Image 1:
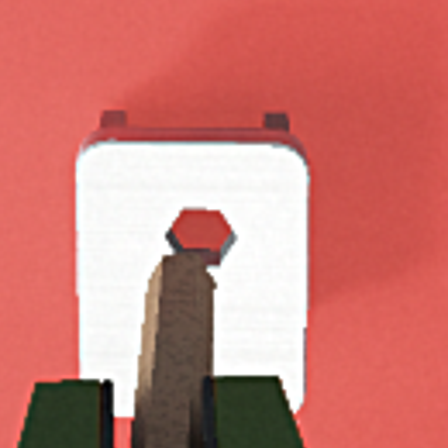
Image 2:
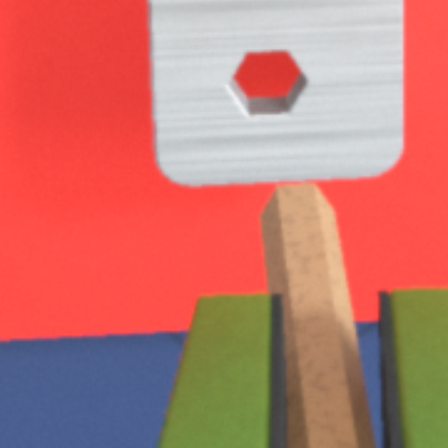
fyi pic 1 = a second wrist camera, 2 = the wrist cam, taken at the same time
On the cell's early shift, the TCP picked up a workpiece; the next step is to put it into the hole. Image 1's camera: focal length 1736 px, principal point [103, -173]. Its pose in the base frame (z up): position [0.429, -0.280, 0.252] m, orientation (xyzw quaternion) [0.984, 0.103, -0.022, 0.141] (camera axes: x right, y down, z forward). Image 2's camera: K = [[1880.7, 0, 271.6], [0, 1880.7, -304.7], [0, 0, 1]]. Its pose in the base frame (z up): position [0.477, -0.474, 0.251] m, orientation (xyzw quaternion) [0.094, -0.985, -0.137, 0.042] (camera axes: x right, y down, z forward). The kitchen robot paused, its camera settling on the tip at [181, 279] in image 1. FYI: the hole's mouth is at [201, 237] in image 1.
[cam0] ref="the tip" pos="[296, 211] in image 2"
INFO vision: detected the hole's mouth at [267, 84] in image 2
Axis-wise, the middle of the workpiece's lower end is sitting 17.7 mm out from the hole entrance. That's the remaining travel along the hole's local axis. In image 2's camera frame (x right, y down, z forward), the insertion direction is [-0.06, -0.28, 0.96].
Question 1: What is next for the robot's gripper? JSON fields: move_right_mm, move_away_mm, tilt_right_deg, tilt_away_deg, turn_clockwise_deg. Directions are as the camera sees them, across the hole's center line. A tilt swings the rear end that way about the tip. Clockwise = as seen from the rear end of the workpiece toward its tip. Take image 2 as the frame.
{"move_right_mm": -1.3, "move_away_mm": -5.0, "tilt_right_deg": 0, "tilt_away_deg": 0, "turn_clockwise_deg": 1}
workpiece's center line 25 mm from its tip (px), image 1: [171, 418]
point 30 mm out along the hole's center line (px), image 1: [195, 385]
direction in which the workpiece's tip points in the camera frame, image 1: [0.08, -0.27, 0.96]
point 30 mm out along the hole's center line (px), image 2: [285, 237]
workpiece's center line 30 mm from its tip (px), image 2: [323, 402]
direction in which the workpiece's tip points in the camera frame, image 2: [-0.06, -0.28, 0.96]
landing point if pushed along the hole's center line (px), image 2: [284, 123]
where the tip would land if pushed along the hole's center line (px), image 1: [186, 200]
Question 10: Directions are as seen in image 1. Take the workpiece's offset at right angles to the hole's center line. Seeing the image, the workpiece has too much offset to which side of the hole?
The left
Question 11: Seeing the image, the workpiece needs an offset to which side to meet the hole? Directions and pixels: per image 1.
The right
